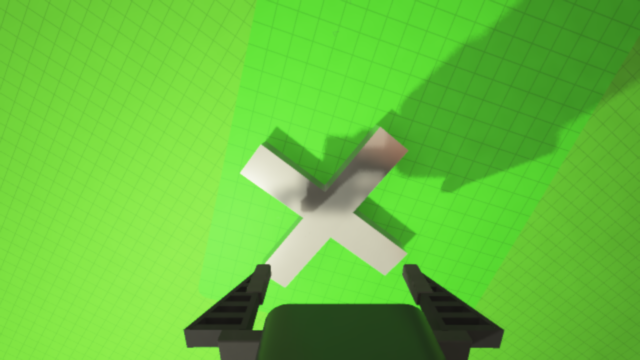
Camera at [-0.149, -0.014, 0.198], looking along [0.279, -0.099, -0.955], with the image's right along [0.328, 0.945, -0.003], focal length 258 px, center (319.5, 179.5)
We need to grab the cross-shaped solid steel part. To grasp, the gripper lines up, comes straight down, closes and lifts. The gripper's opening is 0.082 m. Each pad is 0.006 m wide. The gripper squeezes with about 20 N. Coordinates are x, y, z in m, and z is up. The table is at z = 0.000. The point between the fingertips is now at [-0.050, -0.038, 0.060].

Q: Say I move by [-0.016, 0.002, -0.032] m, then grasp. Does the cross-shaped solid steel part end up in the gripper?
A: No

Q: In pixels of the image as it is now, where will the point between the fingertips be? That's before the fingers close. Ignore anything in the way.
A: [329, 223]

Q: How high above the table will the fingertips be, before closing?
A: 0.028 m

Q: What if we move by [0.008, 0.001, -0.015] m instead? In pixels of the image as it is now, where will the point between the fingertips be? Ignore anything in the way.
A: [340, 264]
